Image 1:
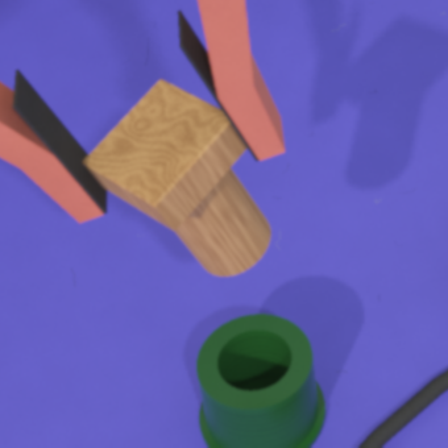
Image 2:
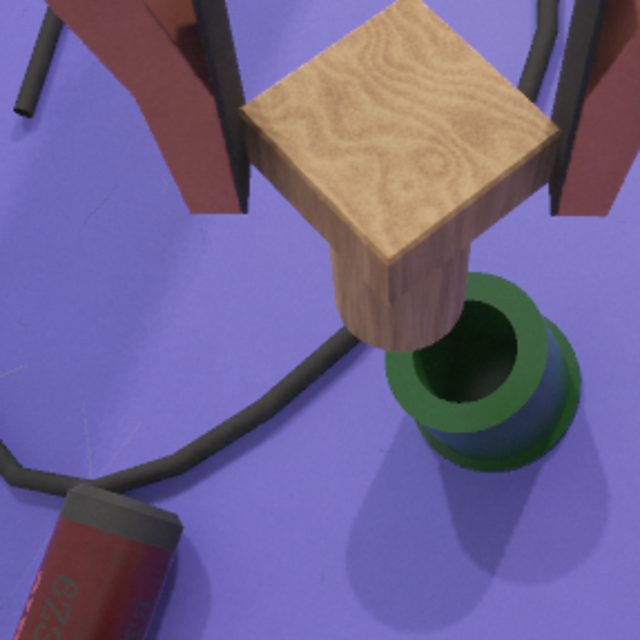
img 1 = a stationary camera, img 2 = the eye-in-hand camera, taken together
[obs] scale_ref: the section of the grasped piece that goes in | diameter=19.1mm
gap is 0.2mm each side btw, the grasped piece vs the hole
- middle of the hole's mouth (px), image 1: (254,359)
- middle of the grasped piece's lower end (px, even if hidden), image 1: (238,246)
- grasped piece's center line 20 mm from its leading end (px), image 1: (203,201)
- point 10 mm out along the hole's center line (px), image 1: (250,335)
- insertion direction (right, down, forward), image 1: [0.02, 0.77, 0.63]
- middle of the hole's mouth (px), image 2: (464,351)
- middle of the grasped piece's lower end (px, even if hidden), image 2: (399,298)
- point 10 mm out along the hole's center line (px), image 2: (449,333)
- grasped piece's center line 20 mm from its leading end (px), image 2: (399,229)
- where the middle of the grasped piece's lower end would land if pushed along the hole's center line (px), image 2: (465,374)
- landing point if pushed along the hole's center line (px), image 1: (253,346)
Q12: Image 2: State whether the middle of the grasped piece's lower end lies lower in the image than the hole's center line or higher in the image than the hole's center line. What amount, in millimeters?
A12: 4 mm lower
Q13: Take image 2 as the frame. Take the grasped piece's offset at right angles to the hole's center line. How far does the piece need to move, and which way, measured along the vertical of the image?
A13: 4 mm toward the top
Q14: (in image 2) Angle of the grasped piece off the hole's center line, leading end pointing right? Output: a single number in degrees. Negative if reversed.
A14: -17.7
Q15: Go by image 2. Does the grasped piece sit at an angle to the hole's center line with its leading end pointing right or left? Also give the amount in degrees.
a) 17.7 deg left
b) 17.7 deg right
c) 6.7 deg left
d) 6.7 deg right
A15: a
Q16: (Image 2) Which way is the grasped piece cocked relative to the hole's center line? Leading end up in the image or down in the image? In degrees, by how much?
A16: 5.6 deg down
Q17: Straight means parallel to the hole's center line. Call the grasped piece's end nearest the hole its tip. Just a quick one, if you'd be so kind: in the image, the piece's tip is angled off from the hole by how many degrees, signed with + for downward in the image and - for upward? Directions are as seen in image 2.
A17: +5.6°
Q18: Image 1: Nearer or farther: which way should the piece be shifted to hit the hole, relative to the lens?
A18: Nearer
